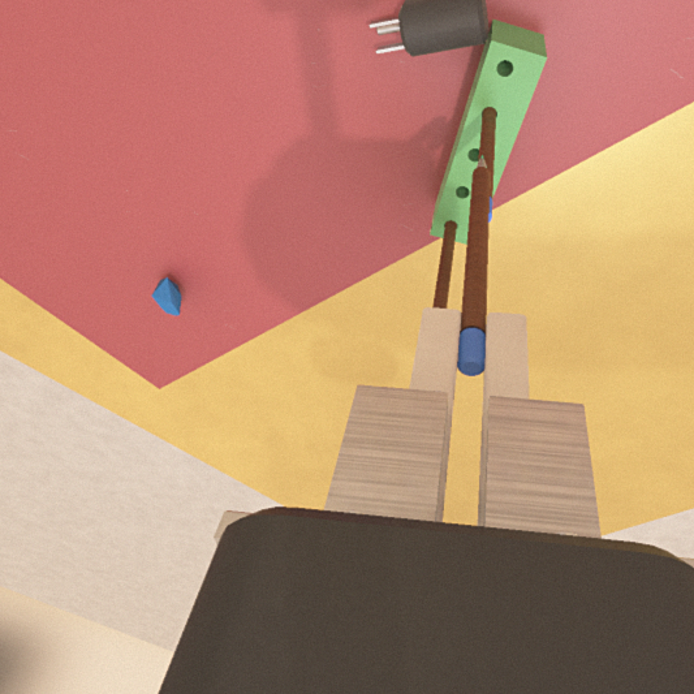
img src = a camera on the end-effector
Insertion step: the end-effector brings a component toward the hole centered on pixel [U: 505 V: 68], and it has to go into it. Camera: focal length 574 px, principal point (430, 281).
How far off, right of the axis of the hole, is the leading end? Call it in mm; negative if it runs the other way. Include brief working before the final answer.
Leading end at (482, 156), hole at (505, 68)
Gap along the axis ≈ 60.1 mm
Pushed straight in, it lands at (486, 100)
Its miss has a component of 16.9 px left
Scale that way ≈ 2.01 px/mm
Offset = 16.9 / 2.01 = 8.4 mm
Answer: -8.4
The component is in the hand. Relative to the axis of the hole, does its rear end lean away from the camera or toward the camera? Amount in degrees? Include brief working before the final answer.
If it were straight, the component would be seen about 28° from end-on
It's seen about 25° from end-on
Its rear end leans 28 - 25 = 3° toward the camera, so its leading end points away from the camera
Answer: Toward, 3°
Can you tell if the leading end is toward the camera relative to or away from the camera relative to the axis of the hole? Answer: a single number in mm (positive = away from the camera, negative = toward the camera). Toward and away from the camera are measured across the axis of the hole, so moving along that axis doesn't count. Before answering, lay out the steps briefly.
Leading end at (482, 156), hole at (505, 68)
Gap along the axis ≈ 60.1 mm
Pushed straight in, it lands at (486, 100)
Its miss has a component of 32.2 px away from the camera
Scale that way ≈ 1.97 px/mm
Offset = 32.2 / 1.97 = 16.3 mm
Answer: 16.3
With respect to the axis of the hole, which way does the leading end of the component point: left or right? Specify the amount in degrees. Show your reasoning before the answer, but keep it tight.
Leading end at (482, 156)
50 mm back along its center line: (479, 215)
If it were straight, that would be at (477, 221)
The difference has a component of 1.7 px right
At about 2.76 px/mm, that's 1.7 / 2.76 = 0.6 mm
Its rear end leans asin(0.6 / 50) = 1° that way, so its leading end points left
Answer: Left, 1°
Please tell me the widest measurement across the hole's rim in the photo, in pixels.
17 px
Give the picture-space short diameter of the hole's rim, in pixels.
16 px
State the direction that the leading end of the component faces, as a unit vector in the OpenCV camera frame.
[0.09, -0.60, 0.79]
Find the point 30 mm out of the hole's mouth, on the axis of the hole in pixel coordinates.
(504, 92)
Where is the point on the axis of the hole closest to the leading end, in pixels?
(504, 121)
